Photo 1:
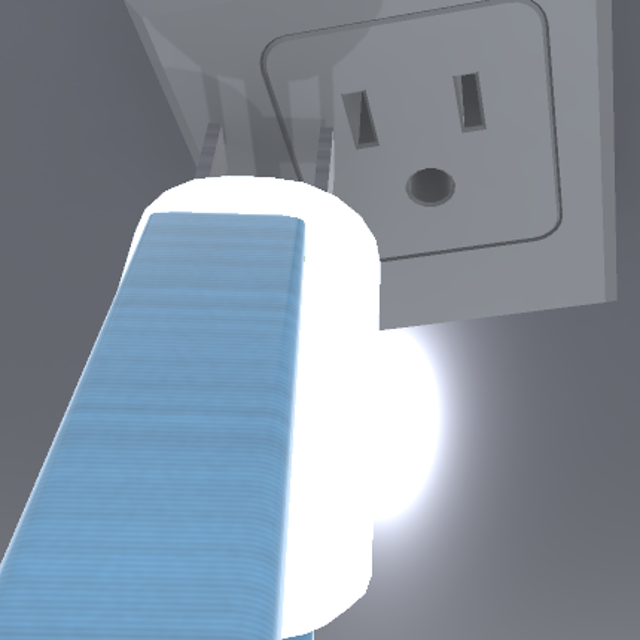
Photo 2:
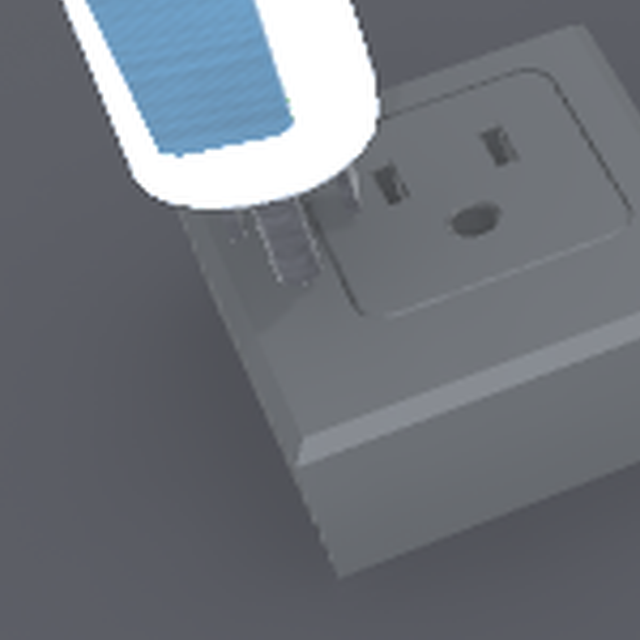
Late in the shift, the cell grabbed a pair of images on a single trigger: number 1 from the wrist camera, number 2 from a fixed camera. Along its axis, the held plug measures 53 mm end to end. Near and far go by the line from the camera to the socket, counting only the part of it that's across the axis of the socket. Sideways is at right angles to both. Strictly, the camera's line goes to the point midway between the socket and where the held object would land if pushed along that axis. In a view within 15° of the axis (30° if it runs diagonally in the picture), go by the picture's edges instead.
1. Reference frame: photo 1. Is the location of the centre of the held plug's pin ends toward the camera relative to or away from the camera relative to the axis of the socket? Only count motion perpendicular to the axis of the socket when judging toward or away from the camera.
Away
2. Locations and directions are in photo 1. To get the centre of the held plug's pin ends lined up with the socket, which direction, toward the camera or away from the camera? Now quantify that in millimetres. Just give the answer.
Toward, 5.8 mm
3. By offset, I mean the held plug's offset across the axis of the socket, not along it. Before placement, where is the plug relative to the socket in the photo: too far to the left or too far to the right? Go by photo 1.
It's too far to the left.
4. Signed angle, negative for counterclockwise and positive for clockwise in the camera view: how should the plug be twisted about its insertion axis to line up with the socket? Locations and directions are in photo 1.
-13°
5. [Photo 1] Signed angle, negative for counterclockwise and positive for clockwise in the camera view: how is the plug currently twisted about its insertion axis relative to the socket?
13°
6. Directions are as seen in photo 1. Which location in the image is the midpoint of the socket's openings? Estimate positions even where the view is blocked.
(422, 148)
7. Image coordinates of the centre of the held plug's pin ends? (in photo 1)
(276, 181)
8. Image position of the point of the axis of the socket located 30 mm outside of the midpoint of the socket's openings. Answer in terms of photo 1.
(425, 334)
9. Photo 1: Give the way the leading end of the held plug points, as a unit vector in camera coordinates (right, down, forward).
[0.00, -0.75, 0.66]
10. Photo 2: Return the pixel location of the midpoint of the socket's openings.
(457, 189)
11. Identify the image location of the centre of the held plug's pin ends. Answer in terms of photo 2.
(298, 240)
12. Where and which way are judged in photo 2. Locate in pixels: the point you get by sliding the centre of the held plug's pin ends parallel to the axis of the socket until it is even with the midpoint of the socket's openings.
(301, 248)
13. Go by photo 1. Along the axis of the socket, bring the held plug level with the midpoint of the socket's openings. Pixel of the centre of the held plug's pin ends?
(277, 175)
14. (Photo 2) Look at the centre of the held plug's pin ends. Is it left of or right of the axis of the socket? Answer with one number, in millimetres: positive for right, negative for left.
-17.9
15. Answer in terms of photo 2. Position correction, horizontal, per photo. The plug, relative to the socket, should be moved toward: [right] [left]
Right
